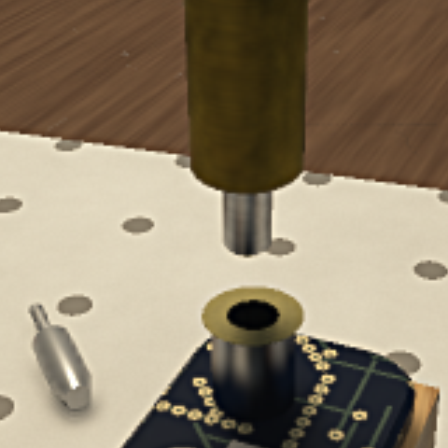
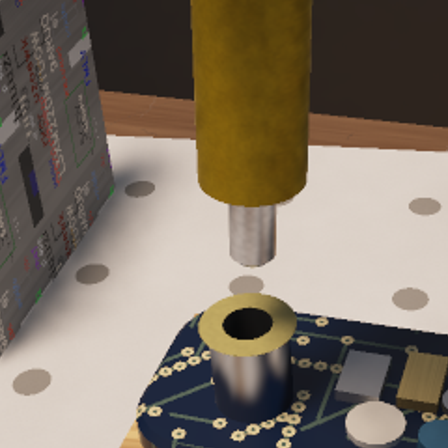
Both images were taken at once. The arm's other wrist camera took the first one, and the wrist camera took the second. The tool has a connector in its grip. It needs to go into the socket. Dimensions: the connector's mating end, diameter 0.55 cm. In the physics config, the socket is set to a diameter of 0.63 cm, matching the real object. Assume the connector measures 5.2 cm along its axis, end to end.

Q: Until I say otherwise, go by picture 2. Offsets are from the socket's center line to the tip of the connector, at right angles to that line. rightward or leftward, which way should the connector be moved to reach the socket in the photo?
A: leftward
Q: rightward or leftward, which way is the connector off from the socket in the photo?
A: rightward
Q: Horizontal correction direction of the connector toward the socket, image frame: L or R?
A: L
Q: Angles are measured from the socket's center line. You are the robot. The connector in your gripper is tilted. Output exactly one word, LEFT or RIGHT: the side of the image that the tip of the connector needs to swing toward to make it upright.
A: RIGHT
